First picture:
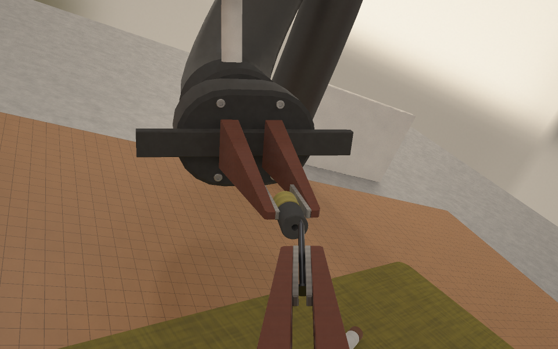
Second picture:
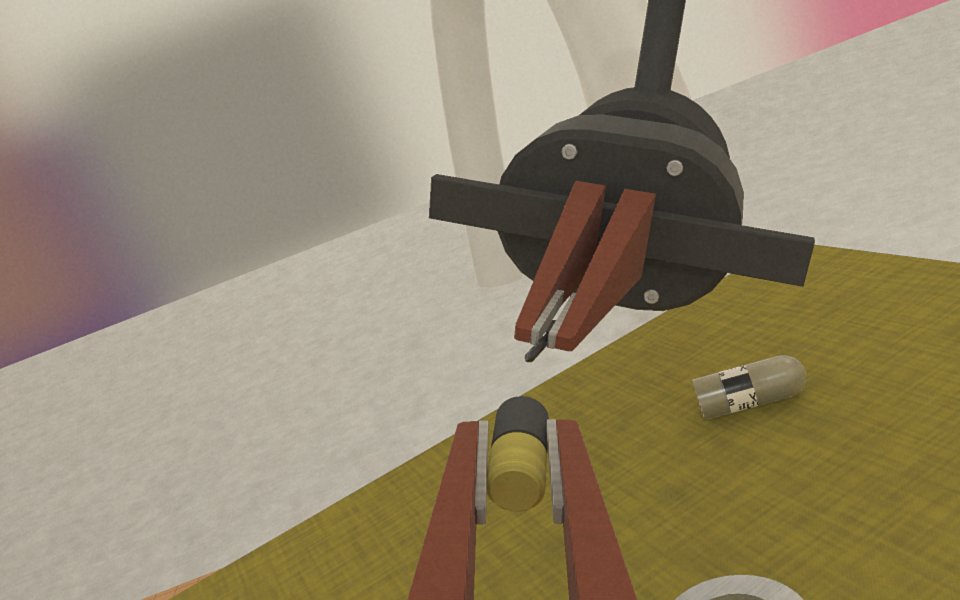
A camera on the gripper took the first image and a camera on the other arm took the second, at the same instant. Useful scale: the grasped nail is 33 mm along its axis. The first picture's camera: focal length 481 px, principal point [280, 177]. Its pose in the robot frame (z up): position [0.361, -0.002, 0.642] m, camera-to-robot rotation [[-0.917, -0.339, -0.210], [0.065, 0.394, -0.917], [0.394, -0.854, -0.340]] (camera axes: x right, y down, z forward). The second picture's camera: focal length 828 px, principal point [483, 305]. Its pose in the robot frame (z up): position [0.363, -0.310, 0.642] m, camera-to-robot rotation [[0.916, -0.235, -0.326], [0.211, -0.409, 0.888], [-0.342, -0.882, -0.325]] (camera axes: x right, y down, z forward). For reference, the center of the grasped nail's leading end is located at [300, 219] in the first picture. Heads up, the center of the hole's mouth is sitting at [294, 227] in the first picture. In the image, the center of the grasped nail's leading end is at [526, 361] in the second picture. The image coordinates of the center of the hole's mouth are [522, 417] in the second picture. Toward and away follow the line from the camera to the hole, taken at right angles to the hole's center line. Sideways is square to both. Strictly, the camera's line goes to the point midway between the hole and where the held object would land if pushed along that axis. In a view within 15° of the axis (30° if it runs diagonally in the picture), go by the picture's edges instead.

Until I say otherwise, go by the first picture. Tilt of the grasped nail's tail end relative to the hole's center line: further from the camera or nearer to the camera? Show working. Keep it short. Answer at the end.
Tip at [300, 219]
30 mm back along its center line: [302, 282]
If it were straight, that would be at [321, 263]
The difference has a component of 12.2 px further from the camera
At about 2.6 px/mm, that's 12.2 / 2.6 = 4.7 mm
Its tail end leans asin(4.7 / 30) = 9° that way, so its tip points nearer to the camera
Answer: Further
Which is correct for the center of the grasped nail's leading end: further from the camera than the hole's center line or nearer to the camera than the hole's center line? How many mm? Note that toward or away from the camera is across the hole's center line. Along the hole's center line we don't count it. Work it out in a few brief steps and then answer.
The first picture: tip at [300, 219], hole at [294, 227]
The second picture: tip at [526, 361], hole at [522, 417]
Let g be the gap along the axis, d the offset away from the first picture's camera, and s the offset to the right in the first picture
s ≈ 3.4 mm
In the first picture it looks -1.9 mm out along the axis: 0.51 g + 0.86 d - 0.01 s = -1.9
In the second picture it looks 11.8 mm out along the axis: 0.55 g - 0.78 d + 0.3 s = 11.8
Solving: g = 9.0 mm, d = -7.5 mm
Answer: Nearer, 7.5 mm
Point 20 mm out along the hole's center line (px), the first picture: [306, 254]
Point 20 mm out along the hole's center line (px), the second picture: [527, 369]
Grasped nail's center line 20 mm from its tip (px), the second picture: [545, 341]
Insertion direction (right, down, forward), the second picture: [-0.10, 0.43, -0.90]
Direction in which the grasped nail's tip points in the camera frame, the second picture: [-0.27, 0.17, -0.95]
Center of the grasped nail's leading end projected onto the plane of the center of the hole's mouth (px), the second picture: [523, 383]
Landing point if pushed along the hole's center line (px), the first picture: [295, 208]
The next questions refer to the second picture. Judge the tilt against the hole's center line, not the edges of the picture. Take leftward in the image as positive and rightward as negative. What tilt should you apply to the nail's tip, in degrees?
-11°
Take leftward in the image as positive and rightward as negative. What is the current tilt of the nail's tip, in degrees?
11°
